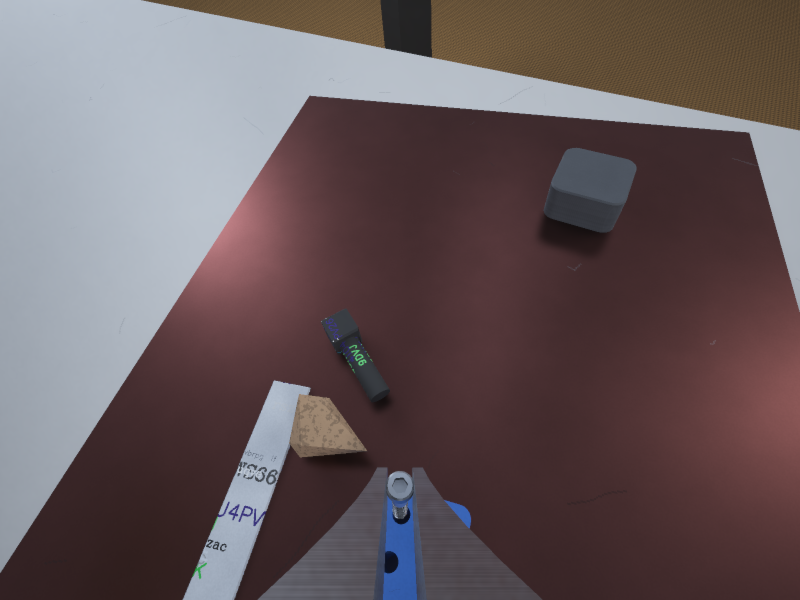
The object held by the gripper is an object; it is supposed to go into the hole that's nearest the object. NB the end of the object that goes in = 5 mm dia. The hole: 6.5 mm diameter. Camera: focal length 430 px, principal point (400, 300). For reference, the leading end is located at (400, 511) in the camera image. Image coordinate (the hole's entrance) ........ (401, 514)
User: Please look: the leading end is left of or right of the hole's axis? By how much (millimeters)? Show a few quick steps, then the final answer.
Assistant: Leading end at (400, 511), hole at (401, 514)
Gap along the axis ≈ 6.6 mm
Pushed straight in, it lands at (401, 514)
Its miss has a component of 0.1 px right
Scale that way ≈ 2.81 px/mm
Offset = 0.1 / 2.81 = 0.0 mm
Answer: 0.0 mm
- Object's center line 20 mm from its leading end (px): (400, 498)
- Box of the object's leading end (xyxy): [392, 503, 407, 519]
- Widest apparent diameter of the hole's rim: 20 px
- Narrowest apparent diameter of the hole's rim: 18 px
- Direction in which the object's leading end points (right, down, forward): [0.00, 0.59, 0.81]
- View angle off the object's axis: 10°
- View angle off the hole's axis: 8°
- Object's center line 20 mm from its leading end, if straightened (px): (395, 501)
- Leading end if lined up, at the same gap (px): (399, 511)
